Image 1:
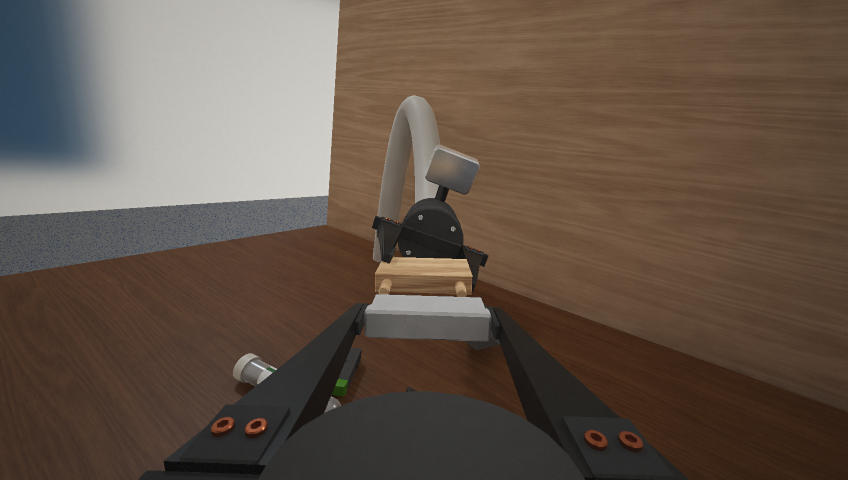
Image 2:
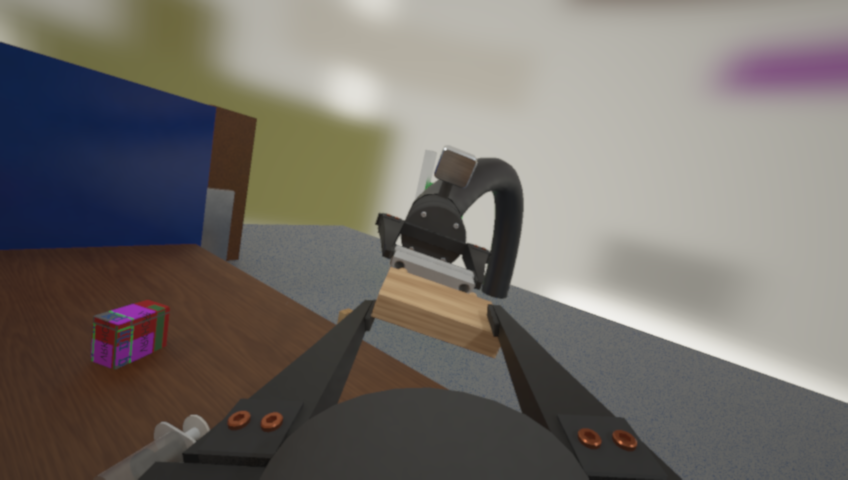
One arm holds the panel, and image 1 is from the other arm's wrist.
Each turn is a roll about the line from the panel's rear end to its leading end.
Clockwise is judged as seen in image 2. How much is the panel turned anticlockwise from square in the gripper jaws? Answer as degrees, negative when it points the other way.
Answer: -18
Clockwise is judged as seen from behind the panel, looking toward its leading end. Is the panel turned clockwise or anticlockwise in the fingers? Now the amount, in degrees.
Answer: 18° clockwise
